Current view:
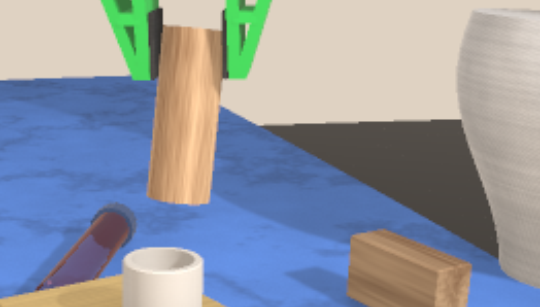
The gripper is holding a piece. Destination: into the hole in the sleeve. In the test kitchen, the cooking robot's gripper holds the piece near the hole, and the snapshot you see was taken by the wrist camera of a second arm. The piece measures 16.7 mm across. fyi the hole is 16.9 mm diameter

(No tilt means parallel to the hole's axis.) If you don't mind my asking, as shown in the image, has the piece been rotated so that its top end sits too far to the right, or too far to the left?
Its top end sits 5.2° too far to the right.
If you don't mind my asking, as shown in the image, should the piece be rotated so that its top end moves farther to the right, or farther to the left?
Its top end should move 5.2° farther to the left.
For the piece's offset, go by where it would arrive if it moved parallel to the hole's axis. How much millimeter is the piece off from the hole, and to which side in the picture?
3.8 mm to the right
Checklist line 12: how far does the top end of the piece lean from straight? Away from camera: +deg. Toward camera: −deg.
5.8°
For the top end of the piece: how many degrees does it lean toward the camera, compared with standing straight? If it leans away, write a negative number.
-5.8°
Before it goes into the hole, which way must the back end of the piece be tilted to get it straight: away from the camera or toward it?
The back end must be tilted 5.8° toward the camera.
